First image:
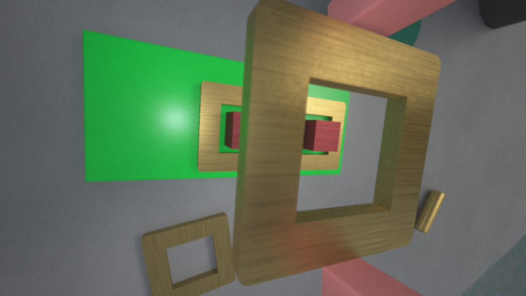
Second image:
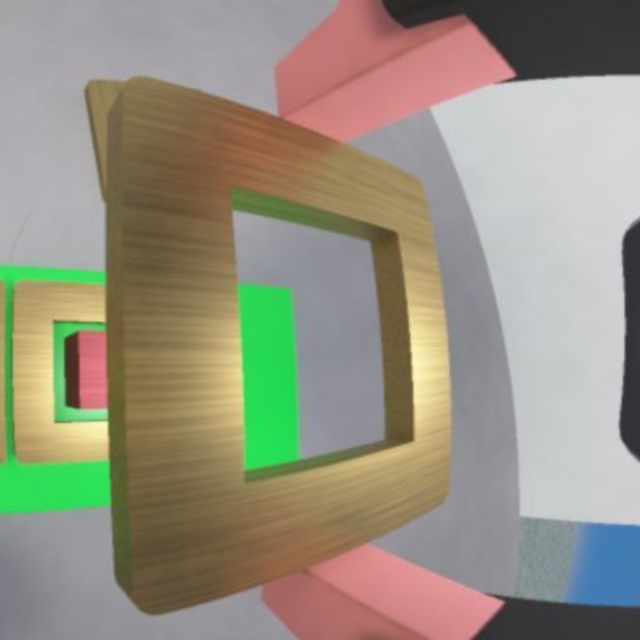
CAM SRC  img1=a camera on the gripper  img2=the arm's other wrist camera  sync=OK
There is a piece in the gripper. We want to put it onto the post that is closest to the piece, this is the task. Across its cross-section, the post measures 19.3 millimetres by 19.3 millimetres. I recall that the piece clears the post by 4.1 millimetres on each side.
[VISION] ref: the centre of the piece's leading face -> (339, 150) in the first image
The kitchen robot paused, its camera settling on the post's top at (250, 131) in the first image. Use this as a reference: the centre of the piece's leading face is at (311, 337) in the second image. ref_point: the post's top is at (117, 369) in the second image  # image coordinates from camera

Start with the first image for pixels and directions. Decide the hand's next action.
It's lined up and straight, so guide it straight on.

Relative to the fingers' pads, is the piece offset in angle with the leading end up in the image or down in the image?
up
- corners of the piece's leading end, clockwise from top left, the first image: (247, 7), (420, 62), (393, 235), (230, 270)
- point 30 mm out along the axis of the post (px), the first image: (276, 135)
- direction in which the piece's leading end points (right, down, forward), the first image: [-0.39, -0.13, 0.91]
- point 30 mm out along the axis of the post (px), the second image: (170, 363)
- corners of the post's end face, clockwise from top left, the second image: (79, 330), (152, 332), (154, 407), (80, 410)
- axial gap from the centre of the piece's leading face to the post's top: 65.3 mm
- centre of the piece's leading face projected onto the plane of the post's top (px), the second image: (121, 365)
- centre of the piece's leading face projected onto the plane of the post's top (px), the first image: (248, 133)
